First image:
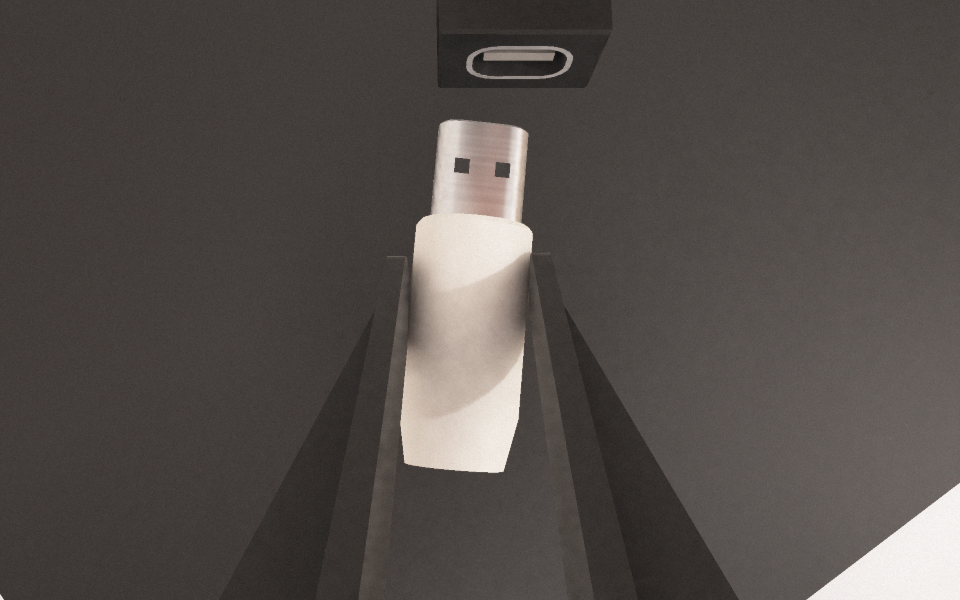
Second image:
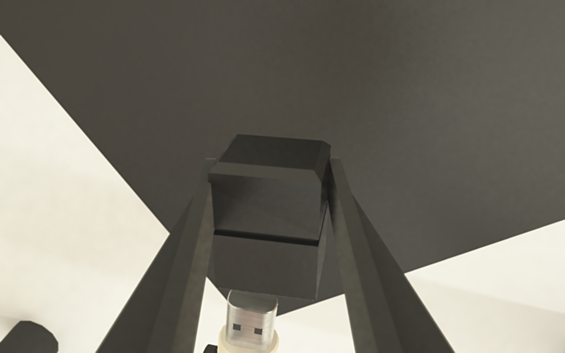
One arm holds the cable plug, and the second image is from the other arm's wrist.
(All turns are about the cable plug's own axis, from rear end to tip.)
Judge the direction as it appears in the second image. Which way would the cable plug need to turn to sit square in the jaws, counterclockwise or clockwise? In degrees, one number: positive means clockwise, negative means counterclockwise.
5

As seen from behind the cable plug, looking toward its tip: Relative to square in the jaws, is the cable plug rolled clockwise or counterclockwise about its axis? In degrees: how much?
Clockwise, 5°

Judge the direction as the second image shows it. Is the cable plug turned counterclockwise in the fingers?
Yes

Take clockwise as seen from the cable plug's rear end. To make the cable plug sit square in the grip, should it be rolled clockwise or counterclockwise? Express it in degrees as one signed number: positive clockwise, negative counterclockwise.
-5
